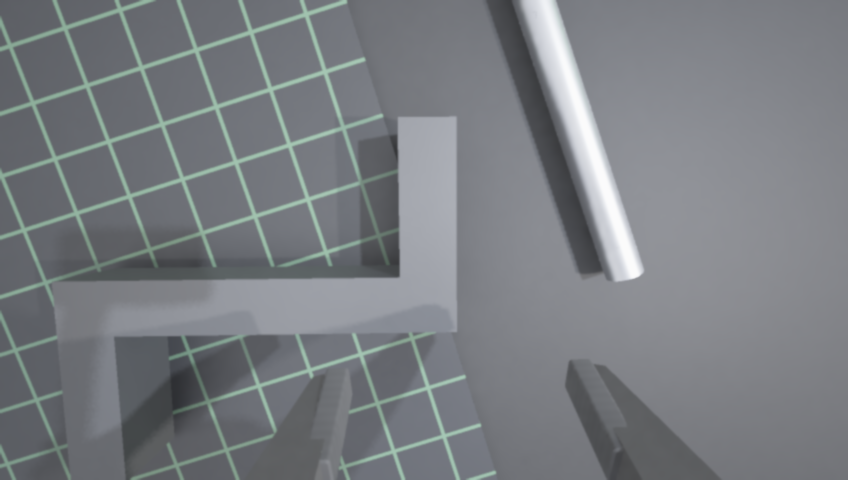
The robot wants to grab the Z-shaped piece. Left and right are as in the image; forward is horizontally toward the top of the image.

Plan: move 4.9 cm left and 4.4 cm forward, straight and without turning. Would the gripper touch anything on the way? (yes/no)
no

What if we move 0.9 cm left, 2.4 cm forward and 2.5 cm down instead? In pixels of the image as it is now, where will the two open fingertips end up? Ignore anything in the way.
[335, 285] and [517, 278]

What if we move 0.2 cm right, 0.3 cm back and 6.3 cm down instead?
[379, 325] and [520, 320]
